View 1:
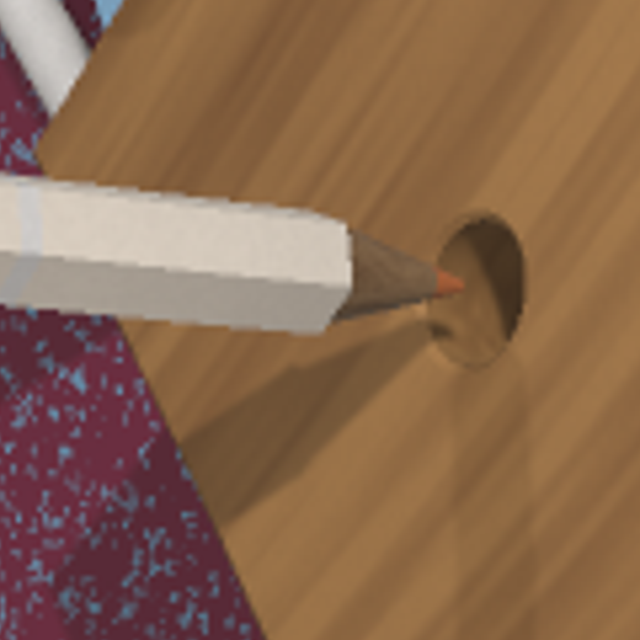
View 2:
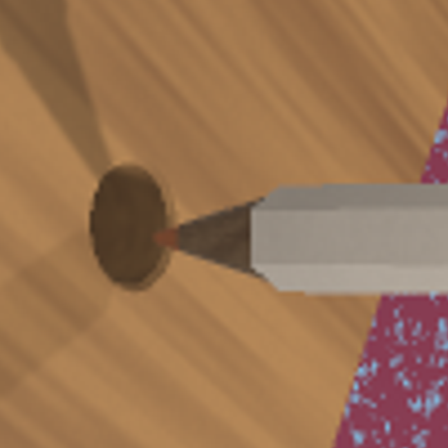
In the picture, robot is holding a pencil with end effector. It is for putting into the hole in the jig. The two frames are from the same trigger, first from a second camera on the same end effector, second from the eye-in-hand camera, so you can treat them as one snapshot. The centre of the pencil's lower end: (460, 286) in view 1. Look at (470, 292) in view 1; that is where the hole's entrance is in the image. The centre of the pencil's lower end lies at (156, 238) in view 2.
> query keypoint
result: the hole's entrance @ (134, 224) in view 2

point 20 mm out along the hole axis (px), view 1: (261, 264)
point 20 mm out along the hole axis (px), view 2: (320, 230)
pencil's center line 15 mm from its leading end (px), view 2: (292, 238)
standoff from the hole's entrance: 2 mm
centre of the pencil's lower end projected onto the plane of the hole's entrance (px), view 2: (137, 237)
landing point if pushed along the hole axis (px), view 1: (481, 289)

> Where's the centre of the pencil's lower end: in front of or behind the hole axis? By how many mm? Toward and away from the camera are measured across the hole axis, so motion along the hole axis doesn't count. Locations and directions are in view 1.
1 mm in front

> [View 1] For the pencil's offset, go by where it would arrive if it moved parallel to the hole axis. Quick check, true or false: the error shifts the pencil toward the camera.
True

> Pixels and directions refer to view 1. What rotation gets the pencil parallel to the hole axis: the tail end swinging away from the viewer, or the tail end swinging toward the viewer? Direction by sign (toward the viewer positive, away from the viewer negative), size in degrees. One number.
2

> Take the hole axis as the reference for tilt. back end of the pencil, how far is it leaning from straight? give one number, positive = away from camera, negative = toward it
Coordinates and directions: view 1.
+2°

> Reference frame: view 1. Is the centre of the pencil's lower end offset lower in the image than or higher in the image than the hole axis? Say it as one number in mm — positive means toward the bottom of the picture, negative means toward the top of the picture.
0

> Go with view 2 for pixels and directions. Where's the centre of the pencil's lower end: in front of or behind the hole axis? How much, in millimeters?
0 mm

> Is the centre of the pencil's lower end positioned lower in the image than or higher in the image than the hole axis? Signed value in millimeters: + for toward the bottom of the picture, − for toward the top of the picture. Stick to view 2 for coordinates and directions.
1

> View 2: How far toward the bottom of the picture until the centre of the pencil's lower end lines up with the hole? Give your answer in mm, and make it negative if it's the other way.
-1
